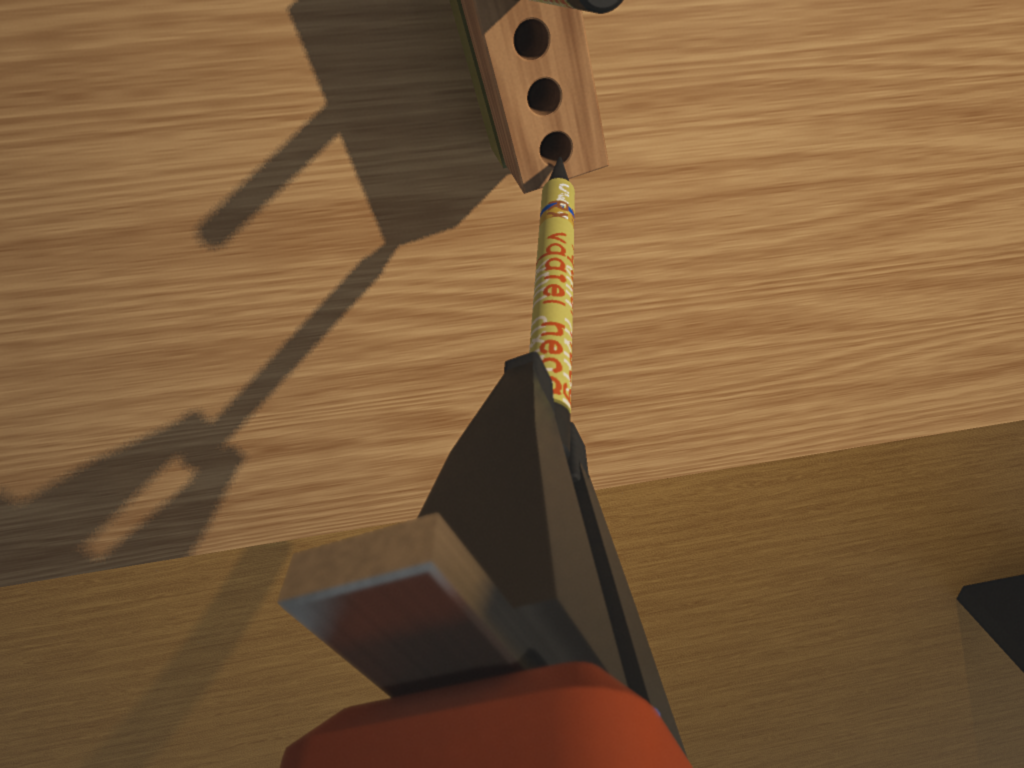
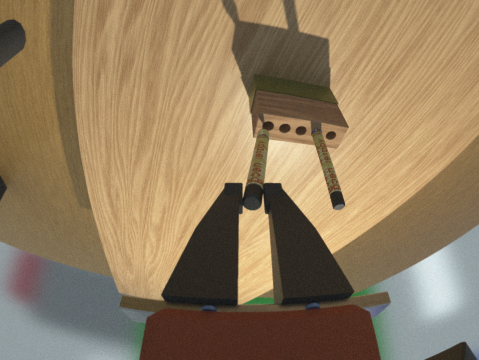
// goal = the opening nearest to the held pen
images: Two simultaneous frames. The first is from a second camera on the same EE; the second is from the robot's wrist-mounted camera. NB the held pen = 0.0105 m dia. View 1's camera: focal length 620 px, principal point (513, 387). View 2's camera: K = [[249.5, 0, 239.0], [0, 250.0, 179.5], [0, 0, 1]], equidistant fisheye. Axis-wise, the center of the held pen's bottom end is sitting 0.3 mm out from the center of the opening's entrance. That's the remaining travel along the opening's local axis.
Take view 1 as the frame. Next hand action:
Tilt the held pen's tail end 14° right and 16° up in the image, pivoting on its leading end. Move the held pen 1.5 mm left and 2.9 mm up in the image. Then push it straight in.
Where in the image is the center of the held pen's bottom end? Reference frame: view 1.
(559, 158)
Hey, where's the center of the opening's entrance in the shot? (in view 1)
(555, 149)
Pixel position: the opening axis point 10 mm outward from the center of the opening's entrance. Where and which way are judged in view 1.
(562, 156)
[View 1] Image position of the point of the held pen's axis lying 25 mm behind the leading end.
(557, 199)
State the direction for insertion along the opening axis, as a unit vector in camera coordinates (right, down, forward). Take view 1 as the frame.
[-0.17, -0.55, 0.82]
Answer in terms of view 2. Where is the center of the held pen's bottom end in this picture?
(264, 126)
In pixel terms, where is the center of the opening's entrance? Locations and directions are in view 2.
(268, 126)
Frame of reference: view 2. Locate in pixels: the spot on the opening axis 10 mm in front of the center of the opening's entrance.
(269, 132)
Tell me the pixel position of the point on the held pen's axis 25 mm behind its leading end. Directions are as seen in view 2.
(263, 135)
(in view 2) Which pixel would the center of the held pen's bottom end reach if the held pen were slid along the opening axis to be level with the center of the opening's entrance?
(264, 126)
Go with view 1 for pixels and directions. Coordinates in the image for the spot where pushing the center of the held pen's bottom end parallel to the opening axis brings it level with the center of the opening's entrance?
(559, 158)
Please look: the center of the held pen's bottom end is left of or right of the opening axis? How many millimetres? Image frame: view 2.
3.2 mm left
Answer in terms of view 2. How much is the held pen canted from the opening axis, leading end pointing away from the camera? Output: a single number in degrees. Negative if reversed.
20
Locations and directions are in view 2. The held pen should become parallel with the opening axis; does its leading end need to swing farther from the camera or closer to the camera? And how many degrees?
20° closer
